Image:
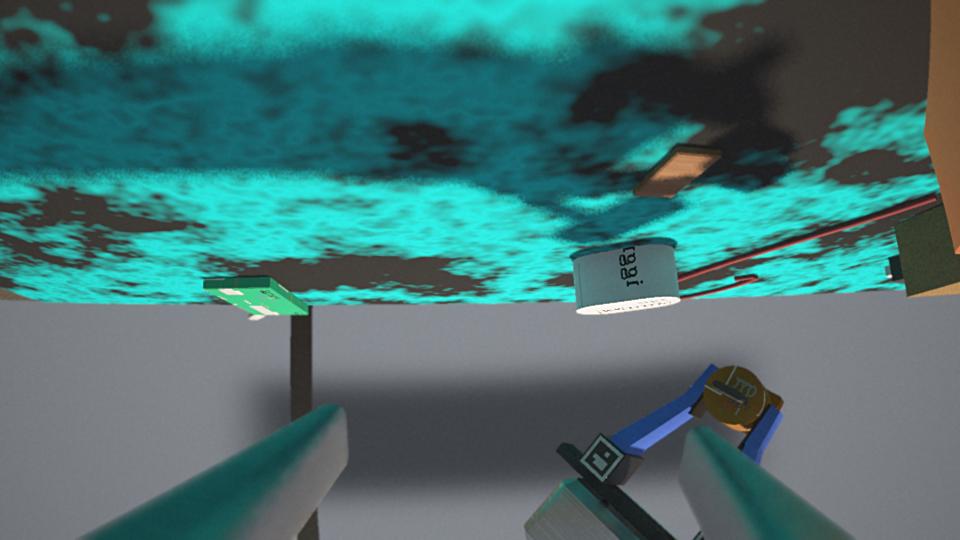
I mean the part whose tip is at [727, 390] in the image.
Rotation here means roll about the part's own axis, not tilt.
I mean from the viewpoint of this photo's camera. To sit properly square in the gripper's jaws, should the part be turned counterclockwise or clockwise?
clockwise
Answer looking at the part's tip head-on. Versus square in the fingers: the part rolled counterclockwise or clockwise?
counterclockwise
